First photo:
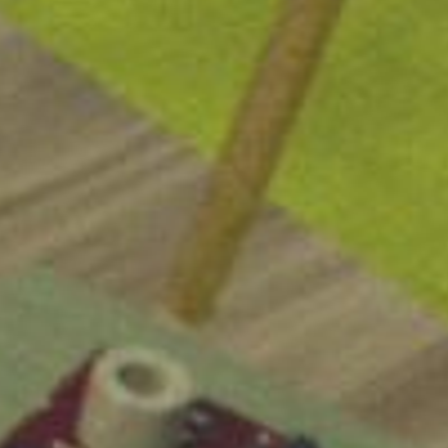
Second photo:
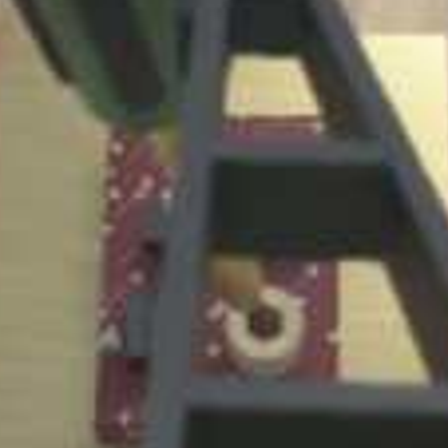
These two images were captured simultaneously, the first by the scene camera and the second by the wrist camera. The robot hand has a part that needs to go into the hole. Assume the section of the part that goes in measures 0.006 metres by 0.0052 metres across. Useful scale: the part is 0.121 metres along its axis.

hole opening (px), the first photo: (142, 378)
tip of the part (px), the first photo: (184, 309)
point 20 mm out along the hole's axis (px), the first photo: (181, 227)
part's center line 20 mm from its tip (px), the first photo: (247, 157)
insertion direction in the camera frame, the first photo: [-0.14, 0.79, 0.60]
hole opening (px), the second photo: (264, 322)
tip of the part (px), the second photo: (244, 294)
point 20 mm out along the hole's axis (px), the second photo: (263, 268)
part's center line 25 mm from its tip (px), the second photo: (220, 234)
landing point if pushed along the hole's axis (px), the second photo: (245, 322)
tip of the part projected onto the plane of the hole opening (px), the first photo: (164, 389)

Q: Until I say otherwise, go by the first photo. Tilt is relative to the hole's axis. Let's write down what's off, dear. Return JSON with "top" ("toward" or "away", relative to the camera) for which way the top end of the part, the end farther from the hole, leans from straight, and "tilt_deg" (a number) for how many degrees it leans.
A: {"top": "away", "tilt_deg": 2.5}

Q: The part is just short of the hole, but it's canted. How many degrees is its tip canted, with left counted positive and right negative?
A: +6.7°

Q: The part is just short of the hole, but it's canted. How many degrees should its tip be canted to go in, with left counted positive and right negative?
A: -6.7°
